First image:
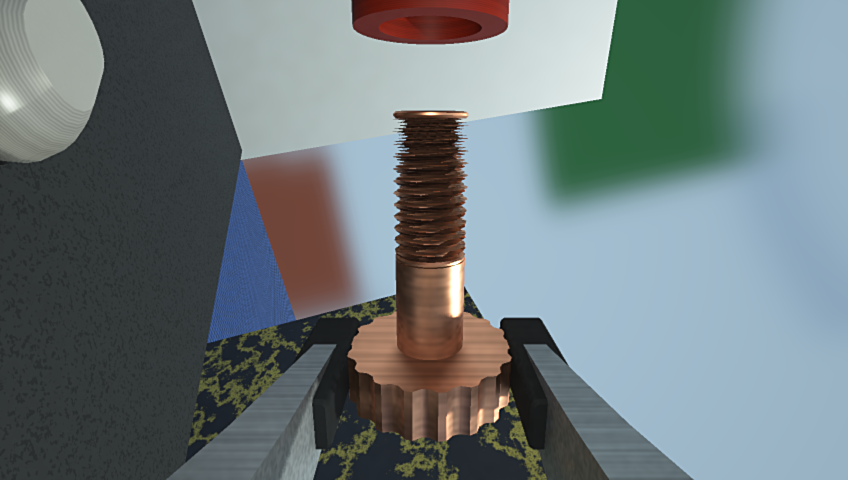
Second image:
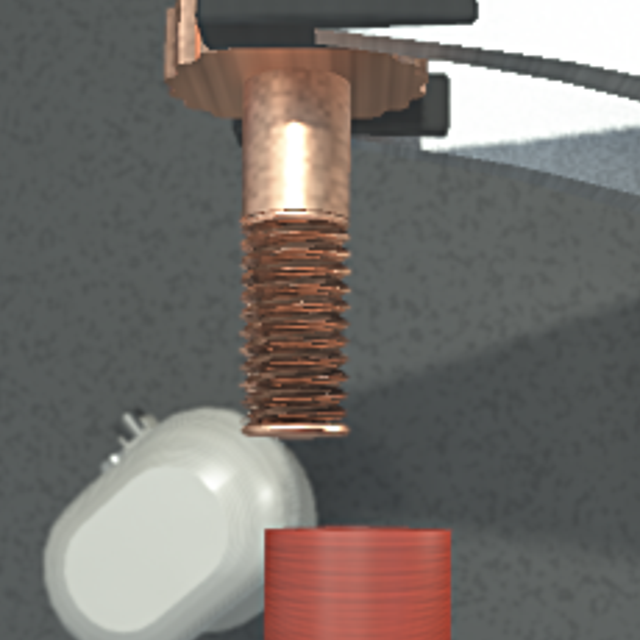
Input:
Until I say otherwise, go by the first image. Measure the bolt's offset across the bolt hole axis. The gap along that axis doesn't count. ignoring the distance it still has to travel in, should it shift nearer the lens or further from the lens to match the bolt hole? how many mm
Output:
nearer the lens, 6.8 mm

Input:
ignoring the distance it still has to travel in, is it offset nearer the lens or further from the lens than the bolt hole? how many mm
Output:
further from the lens, 6.8 mm

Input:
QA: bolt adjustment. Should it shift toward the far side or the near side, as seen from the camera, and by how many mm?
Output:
Near side, 6.8 mm
